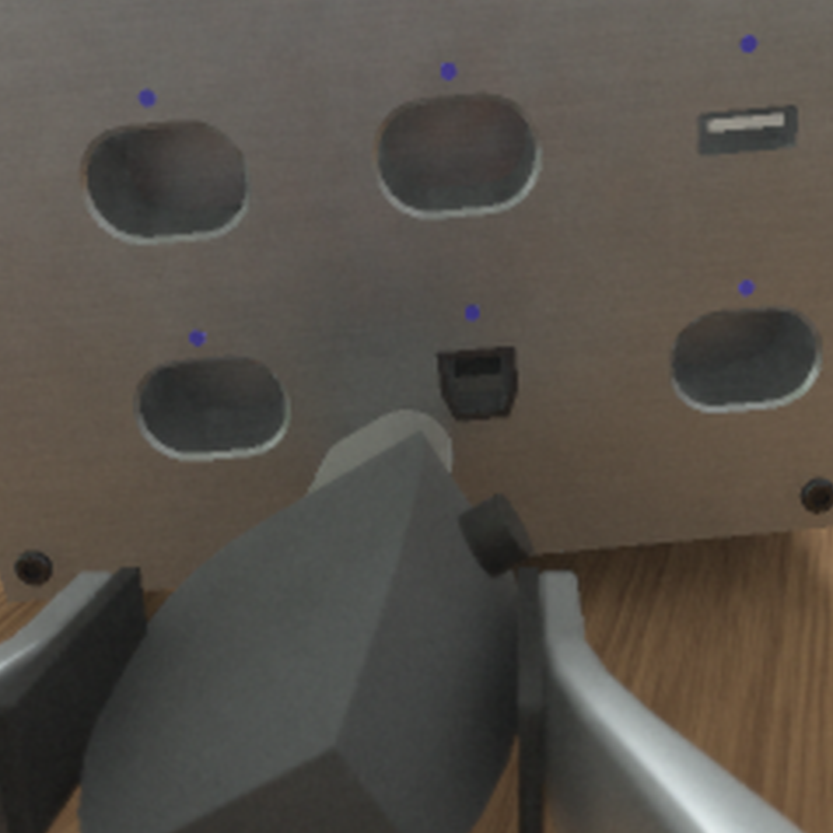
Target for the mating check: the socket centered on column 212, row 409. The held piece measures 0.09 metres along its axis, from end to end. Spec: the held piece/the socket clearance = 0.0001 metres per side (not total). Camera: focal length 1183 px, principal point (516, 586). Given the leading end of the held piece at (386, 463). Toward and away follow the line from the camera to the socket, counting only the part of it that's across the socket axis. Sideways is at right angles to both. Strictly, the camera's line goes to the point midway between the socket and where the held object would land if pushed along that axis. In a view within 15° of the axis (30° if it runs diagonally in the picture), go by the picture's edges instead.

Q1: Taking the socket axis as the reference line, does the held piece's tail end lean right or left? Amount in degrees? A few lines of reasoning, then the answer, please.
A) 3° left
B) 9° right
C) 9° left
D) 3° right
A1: Tip at (386, 463)
50 mm back along its center line: (337, 625)
If it were straight, that would be at (361, 640)
The difference has a component of 28.0 px left
At about 9.81 px/mm, that's 28.0 / 9.81 = 2.9 mm
Its tail end leans asin(2.9 / 50) = 3° that way, so its tip points right
Final answer: A

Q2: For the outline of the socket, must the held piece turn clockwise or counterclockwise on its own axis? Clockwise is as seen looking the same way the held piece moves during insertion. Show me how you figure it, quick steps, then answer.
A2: Across its tip, its midline runs from (363, 428) to (410, 498)
Matched to the socket, that would run from (381, 422) to (392, 503)
So it's rolled about 26° counterclockwise
Final answer: Clockwise

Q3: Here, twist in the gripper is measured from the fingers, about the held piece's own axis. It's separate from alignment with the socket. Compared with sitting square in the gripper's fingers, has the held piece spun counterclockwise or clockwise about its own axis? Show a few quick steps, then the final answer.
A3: Across its tip, its midline runs from (363, 428) to (410, 498)
Square in the fingers, that would run from (384, 422) to (388, 503)
So it's rolled about 31° counterclockwise
Final answer: Counterclockwise

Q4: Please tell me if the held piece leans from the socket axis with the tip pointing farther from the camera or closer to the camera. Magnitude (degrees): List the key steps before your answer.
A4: If it were straight, the held piece would be seen about 21° from end-on
It's seen about 20° from end-on
Its tail end leans 21 - 20 = 1° closer to the camera, so its tip points farther from the camera
Final answer: 1° farther
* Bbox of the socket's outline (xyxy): [139, 361, 284, 455]
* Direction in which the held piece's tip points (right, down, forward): [0.00, -0.42, 0.91]
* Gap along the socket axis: 1.4 mm
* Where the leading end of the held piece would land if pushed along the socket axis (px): (387, 460)
